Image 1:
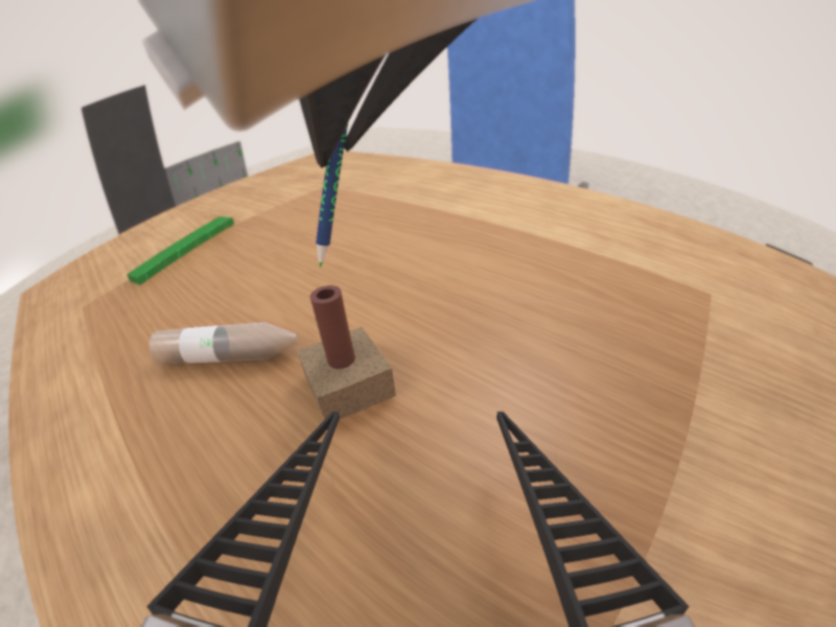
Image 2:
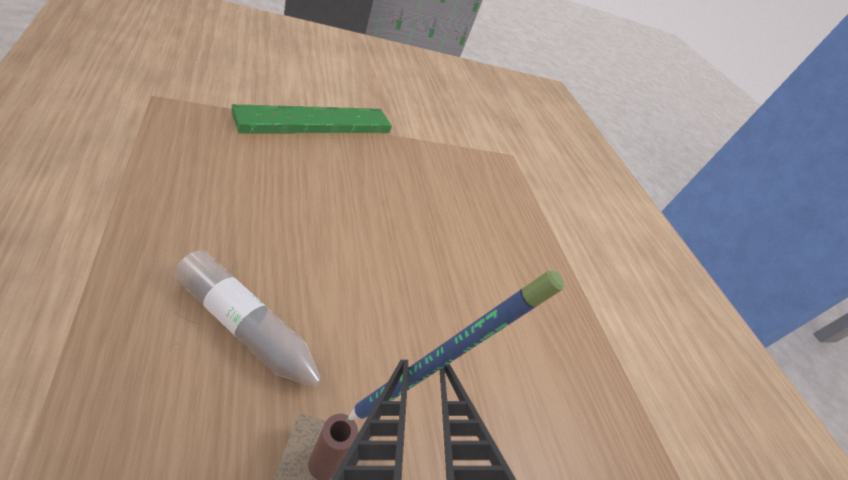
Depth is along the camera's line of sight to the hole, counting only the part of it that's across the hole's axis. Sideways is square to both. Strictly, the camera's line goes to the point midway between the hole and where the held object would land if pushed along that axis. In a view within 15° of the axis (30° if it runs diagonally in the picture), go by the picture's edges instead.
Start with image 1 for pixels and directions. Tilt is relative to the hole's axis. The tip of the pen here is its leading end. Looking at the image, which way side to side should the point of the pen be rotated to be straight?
Right

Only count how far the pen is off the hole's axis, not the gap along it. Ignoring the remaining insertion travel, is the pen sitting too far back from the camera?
No.

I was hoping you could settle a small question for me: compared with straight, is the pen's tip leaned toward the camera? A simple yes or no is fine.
Yes

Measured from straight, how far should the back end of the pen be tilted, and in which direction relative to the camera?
8°, toward the camera
